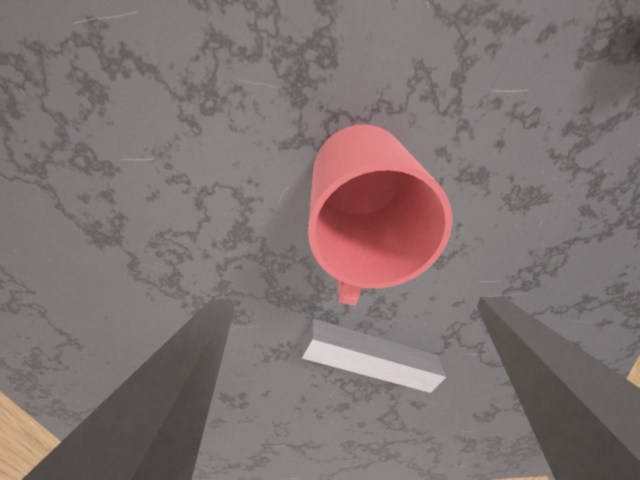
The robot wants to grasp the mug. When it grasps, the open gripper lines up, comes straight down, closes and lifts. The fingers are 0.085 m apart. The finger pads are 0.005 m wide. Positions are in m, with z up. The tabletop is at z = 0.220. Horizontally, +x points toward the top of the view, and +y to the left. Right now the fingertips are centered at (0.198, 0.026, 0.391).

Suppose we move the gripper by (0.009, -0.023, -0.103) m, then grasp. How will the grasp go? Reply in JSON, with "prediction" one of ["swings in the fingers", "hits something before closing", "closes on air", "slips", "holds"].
{"prediction": "holds"}
